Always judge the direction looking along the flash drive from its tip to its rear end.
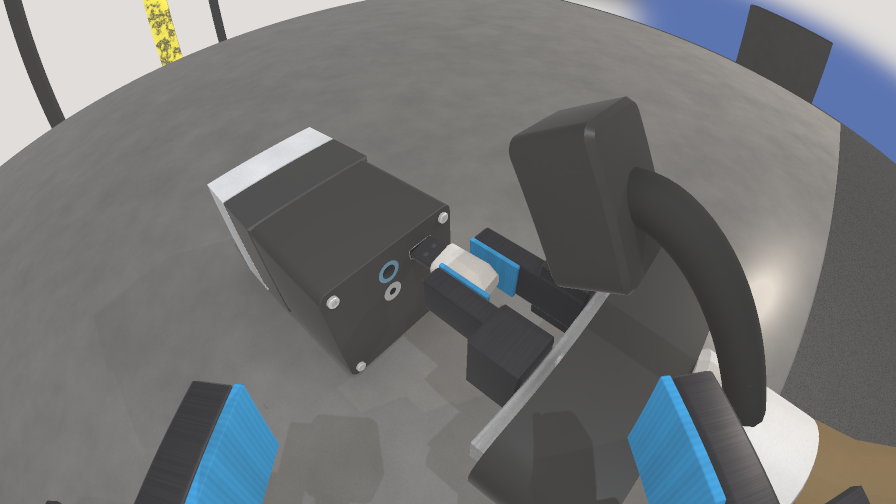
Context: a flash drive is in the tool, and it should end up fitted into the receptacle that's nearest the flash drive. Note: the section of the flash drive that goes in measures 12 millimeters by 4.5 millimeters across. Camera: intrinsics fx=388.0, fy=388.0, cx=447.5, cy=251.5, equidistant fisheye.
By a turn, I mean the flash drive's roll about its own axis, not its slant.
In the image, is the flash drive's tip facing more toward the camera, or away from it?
away
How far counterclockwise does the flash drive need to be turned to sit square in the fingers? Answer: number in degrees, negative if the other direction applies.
10
